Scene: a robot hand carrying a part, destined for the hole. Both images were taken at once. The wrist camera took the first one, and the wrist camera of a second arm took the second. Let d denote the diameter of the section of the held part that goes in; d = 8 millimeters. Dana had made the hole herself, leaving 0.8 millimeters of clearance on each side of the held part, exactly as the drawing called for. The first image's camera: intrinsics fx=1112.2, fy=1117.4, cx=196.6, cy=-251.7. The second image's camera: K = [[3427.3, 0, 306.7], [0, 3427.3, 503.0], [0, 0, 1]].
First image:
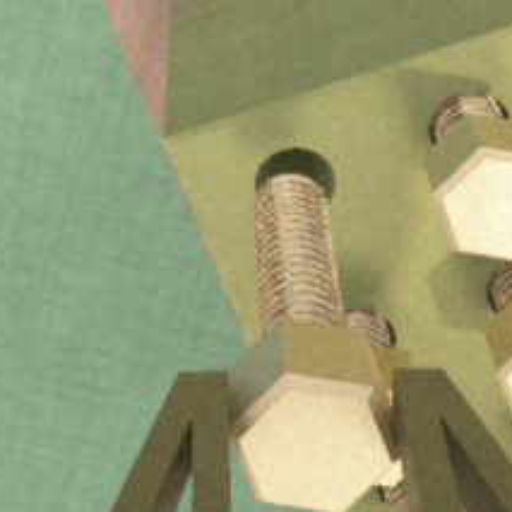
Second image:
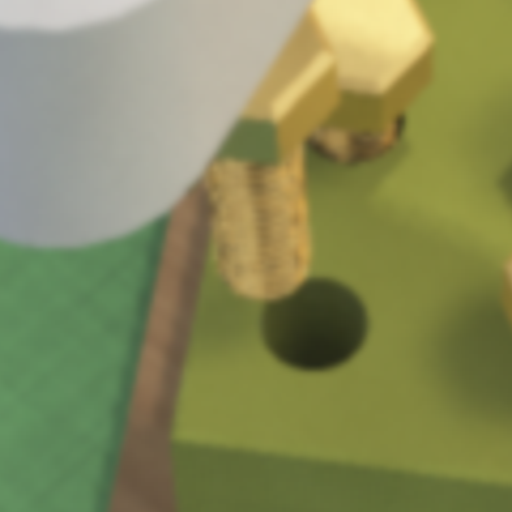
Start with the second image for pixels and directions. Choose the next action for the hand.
Shift the part 4.1 mm right and 0.9 mm closer to the camera. Then push it straight in.
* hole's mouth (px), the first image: (295, 183)
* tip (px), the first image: (289, 203)
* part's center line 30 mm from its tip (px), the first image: (313, 430)
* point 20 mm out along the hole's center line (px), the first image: (310, 308)
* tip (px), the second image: (263, 262)
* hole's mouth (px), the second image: (313, 323)
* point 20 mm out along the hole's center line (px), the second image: (310, 199)
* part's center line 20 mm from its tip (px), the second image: (251, 130)
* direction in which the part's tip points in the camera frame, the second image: [0.04, 0.46, 0.89]
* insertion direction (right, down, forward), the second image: [0.02, 0.46, 0.89]
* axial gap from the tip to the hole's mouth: 9.1 mm
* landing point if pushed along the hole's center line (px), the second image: (266, 316)
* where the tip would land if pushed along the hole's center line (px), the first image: (284, 154)

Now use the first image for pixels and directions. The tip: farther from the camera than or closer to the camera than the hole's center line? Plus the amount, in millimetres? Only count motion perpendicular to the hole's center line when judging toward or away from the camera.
closer, 4.1 mm

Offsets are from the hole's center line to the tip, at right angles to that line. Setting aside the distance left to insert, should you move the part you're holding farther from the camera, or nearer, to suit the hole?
Farther
